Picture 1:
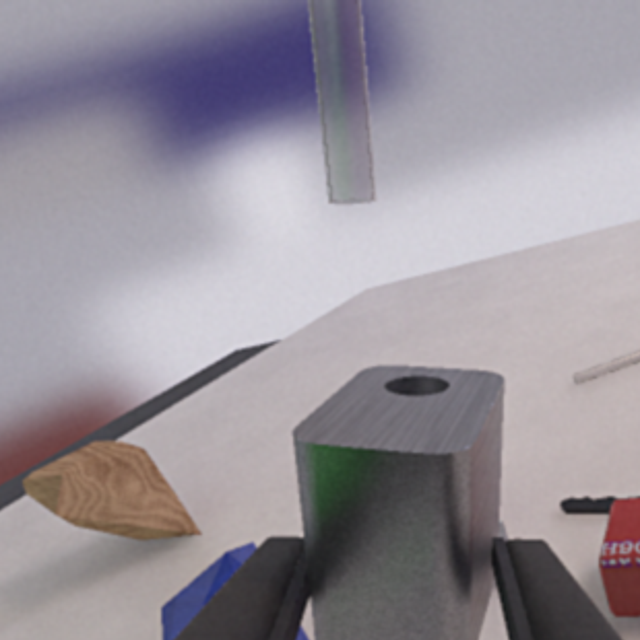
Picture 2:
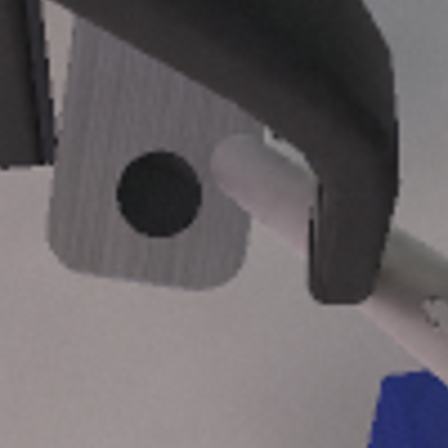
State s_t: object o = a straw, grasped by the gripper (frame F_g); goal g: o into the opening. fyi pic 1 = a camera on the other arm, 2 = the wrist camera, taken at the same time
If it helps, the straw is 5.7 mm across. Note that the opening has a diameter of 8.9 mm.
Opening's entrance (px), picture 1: (417, 385)
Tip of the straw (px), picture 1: (352, 201)
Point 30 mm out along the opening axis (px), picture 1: (411, 137)
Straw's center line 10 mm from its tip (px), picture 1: (344, 108)
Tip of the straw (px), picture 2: (240, 164)
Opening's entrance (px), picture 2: (159, 194)
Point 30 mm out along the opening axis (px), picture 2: (168, 179)
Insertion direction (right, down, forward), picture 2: [-0.04, -0.17, 0.98]
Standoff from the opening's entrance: 23.3 mm
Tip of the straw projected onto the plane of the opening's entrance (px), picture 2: (226, 178)
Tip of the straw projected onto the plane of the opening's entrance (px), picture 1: (363, 388)
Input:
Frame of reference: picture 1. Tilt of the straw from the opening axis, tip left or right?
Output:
Right
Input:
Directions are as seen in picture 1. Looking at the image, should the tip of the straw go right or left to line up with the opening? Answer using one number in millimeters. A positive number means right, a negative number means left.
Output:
7.2
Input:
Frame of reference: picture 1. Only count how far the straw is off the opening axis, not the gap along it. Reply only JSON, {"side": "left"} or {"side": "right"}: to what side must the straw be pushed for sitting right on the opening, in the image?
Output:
{"side": "right"}
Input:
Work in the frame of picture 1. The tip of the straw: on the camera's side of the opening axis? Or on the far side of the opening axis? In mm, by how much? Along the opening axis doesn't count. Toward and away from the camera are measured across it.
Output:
0.6 mm to the camera's side
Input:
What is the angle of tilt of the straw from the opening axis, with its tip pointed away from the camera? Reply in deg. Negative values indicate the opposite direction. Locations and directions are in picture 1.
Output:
-9
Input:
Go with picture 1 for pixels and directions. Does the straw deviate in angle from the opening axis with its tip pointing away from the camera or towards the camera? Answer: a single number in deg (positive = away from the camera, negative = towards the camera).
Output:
-9
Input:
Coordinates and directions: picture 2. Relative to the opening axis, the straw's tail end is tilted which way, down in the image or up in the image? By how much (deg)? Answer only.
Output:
9 deg down
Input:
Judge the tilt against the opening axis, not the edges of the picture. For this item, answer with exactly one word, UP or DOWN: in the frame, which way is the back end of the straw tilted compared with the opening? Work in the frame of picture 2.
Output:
DOWN
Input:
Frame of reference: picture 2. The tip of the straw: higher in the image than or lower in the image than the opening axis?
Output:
Higher
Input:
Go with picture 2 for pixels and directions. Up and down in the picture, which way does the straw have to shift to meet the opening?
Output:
Down
